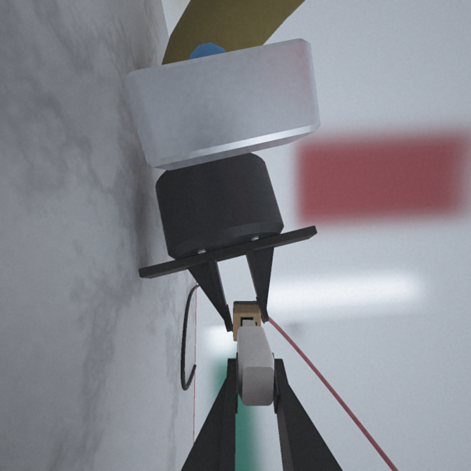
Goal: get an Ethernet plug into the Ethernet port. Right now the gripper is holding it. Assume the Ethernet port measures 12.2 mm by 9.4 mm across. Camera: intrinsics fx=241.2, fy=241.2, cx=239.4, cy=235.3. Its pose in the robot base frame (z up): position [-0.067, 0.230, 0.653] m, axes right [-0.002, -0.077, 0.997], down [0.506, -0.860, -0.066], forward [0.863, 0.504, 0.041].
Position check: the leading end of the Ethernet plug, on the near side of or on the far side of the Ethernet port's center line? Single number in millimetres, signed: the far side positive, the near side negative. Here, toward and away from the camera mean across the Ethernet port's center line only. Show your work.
Tip at [248, 330], Ethernet port at [247, 327]
Gap along the axis ≈ 13.7 mm
Pushed straight in, it lands at [247, 320]
Its miss has a component of 6.9 px to the near side
Scale that way ≈ 1.6 px/mm
Offset = 6.9 / 1.6 = 4.3 mm
Final answer: -4.3
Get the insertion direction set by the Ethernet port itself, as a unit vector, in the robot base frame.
[0.84, 0.54, 0.03]
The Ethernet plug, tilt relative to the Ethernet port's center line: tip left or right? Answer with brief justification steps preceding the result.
Tip at [248, 330]
30 mm back along its center line: [253, 359]
If it were straight, that would be at [251, 360]
The difference has a component of 1.9 px right
At about 2.31 px/mm, that's 1.9 / 2.31 = 0.8 mm
Its tail end leans asin(0.8 / 30) = 2° that way, so its tip points left
Final answer: left
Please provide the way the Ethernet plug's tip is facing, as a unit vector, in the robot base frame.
[0.84, 0.54, 0.00]
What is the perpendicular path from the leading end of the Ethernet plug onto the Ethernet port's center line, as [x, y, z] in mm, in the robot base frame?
[2.4, -3.6, -0.3]
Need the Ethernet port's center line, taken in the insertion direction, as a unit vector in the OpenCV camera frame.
[-0.01, -0.04, 1.00]
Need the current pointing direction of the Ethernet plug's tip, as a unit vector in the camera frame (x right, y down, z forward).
[-0.04, -0.04, 1.00]
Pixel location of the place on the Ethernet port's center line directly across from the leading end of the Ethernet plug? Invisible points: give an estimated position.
[248, 337]
